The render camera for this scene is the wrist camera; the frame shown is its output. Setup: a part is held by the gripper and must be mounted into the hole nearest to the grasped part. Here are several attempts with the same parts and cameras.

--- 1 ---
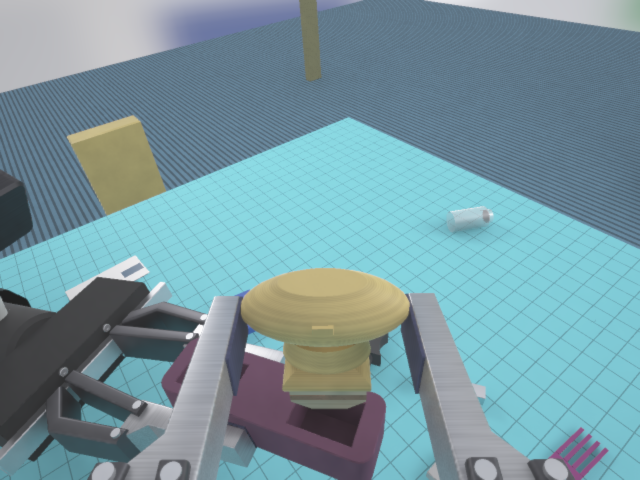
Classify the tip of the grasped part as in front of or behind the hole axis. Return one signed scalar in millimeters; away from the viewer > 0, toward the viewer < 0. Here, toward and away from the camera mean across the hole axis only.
0.9
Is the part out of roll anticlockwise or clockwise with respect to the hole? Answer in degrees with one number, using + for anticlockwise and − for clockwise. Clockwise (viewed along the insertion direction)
20
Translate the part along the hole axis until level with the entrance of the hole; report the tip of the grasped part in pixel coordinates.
(330, 411)

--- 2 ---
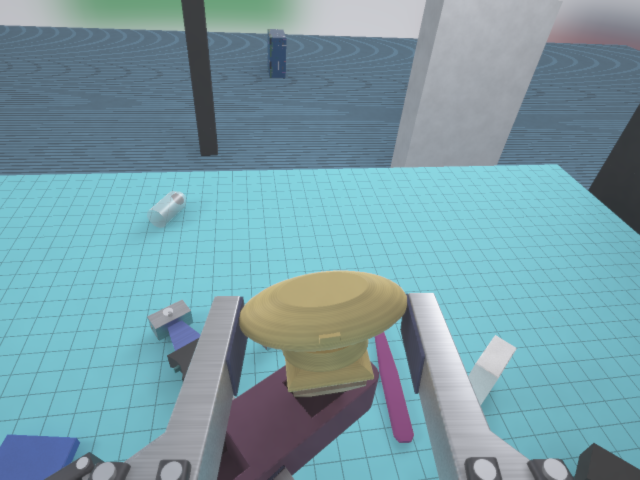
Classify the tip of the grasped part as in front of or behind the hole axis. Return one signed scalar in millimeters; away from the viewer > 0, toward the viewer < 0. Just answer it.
-1.8
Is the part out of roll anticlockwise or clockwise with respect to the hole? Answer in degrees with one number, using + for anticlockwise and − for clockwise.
-32
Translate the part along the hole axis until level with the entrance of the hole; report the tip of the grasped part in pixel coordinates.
(326, 384)

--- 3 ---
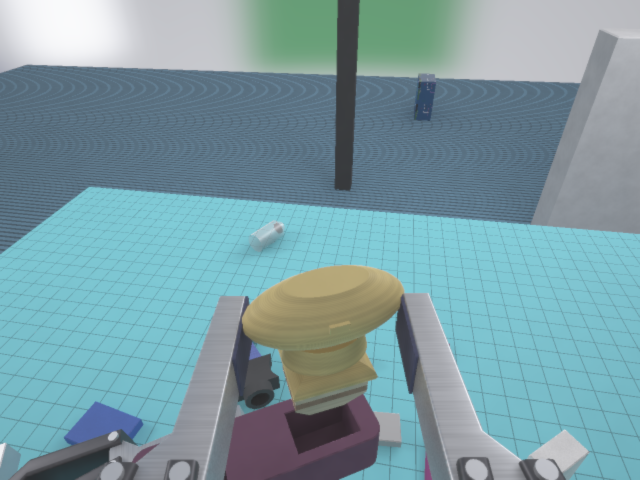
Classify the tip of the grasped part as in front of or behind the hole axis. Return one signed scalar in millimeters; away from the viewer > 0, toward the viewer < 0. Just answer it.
-1.9
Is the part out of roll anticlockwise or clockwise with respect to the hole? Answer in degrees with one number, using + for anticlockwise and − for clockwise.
-3
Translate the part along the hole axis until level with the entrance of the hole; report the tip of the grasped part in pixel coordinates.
(323, 425)

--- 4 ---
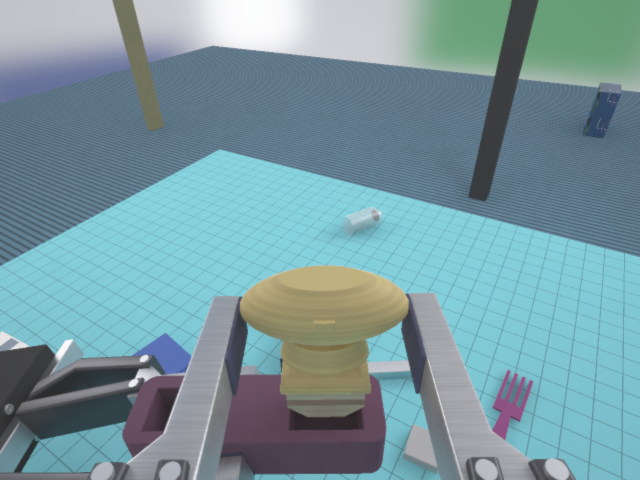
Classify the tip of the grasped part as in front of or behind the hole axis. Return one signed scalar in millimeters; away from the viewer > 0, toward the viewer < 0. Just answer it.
0.0
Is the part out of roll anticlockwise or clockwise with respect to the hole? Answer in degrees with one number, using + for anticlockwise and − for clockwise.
0
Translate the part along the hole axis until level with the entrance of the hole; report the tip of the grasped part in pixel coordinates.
(325, 406)

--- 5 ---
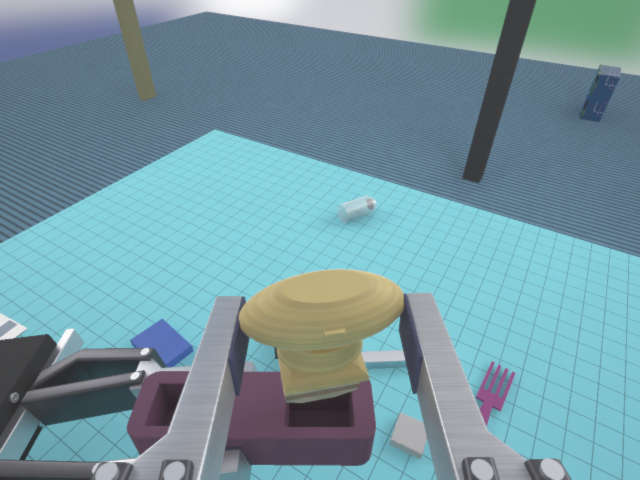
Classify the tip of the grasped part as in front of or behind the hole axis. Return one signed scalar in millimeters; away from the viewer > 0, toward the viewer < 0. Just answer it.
1.8
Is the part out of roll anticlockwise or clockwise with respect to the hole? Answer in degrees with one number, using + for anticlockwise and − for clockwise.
13
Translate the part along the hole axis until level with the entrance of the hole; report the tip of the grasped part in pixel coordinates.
(315, 400)

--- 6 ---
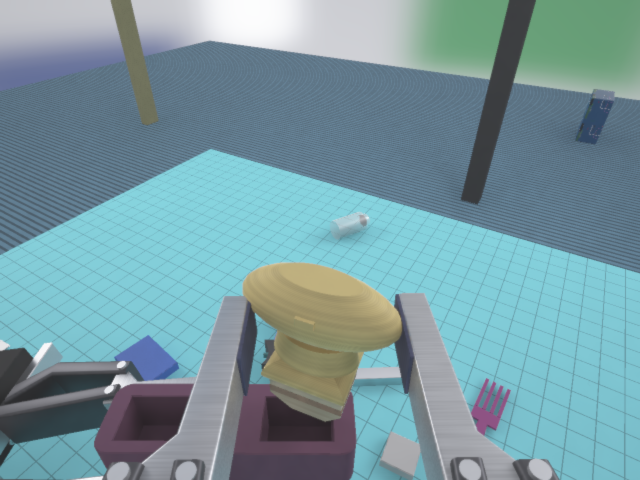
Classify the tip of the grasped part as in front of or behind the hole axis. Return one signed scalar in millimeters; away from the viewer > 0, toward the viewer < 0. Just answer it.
1.9
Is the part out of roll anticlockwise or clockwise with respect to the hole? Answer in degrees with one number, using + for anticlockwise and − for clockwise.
-22
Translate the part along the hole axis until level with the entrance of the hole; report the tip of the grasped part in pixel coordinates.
(312, 413)

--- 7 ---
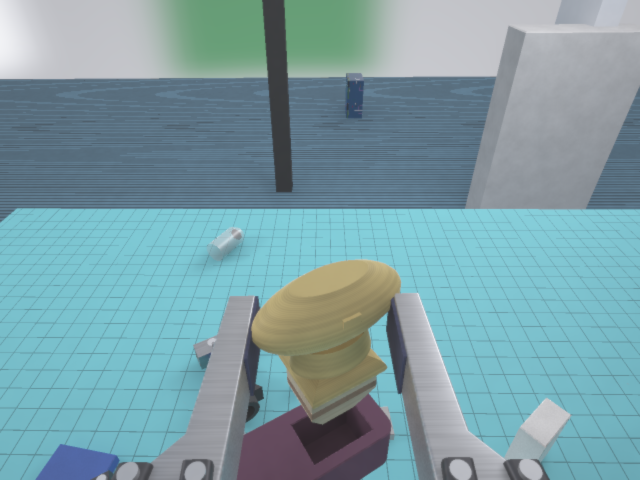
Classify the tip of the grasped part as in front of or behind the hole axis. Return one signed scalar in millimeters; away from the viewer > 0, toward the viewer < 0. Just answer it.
0.0
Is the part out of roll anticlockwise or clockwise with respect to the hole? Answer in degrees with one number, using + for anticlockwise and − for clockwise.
0
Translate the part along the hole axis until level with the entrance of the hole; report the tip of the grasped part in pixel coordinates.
(331, 427)

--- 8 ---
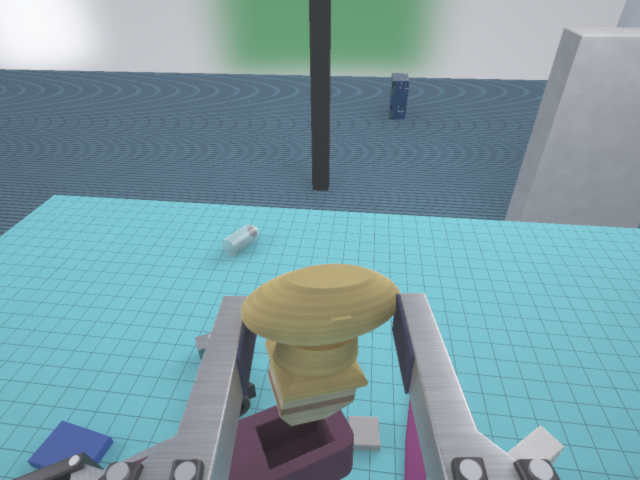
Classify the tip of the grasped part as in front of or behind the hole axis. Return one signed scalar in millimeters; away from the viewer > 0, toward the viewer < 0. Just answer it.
-2.1
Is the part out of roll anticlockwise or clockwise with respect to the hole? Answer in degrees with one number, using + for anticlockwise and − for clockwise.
-5
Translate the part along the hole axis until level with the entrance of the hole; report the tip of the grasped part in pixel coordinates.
(307, 436)
